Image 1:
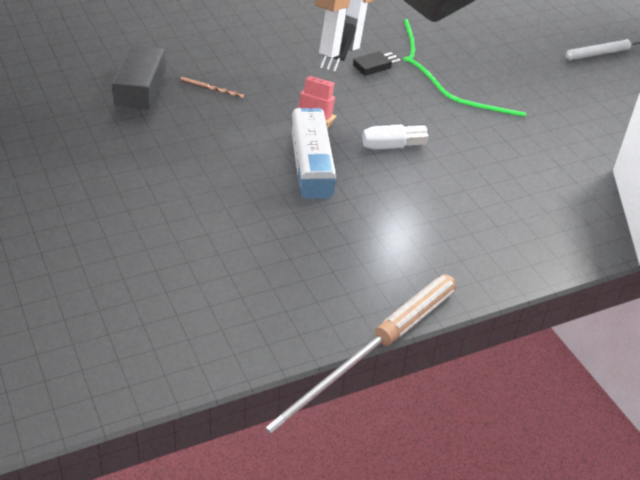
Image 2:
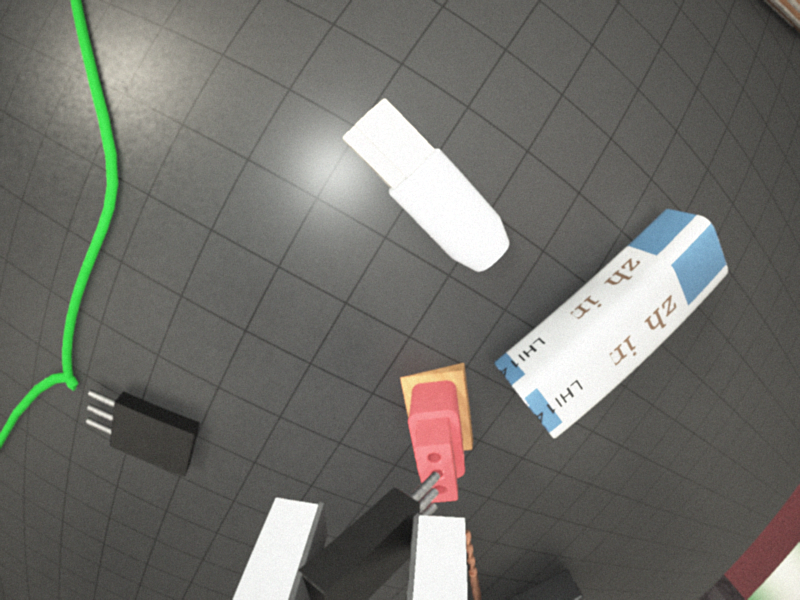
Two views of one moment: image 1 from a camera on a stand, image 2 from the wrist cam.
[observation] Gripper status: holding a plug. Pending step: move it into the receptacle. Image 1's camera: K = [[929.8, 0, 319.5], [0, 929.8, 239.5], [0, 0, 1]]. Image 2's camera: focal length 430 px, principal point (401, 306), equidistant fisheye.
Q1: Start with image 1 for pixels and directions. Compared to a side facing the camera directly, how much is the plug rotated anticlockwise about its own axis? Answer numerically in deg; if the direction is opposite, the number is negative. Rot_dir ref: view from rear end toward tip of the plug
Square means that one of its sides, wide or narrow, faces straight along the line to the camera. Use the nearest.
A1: -30
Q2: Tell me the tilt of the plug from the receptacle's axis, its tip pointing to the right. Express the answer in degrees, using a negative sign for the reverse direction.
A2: -11
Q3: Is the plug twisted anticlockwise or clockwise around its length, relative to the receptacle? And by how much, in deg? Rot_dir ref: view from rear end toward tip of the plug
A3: 12° clockwise
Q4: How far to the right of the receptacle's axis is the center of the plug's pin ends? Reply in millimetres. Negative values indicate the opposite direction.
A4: 3.5
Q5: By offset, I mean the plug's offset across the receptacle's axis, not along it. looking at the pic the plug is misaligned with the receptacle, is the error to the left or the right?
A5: to the right
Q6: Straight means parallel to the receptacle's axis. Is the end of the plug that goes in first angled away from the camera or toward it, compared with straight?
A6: toward
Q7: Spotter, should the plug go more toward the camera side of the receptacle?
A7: No
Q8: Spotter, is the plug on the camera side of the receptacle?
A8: Yes
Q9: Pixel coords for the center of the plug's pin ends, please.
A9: (327, 69)
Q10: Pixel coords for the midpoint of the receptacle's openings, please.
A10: (320, 81)
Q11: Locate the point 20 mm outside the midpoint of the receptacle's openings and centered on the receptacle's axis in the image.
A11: (324, 52)
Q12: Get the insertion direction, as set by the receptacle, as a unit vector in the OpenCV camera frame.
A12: [-0.15, 0.86, 0.48]
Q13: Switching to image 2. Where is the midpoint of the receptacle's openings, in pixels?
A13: (437, 475)
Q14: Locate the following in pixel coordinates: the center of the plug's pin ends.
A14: (434, 491)
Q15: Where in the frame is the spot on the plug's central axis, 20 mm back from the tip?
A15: (369, 556)
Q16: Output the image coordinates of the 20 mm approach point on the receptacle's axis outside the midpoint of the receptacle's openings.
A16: (435, 544)
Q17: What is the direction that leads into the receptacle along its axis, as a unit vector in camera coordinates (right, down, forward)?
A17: [0.08, -0.35, 0.93]
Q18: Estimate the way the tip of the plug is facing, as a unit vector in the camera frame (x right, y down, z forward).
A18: [0.63, -0.35, 0.70]
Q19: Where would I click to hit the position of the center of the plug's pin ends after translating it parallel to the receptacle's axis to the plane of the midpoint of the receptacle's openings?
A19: (435, 463)
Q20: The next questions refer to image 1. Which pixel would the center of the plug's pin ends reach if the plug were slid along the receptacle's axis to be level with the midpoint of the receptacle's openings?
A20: (325, 82)
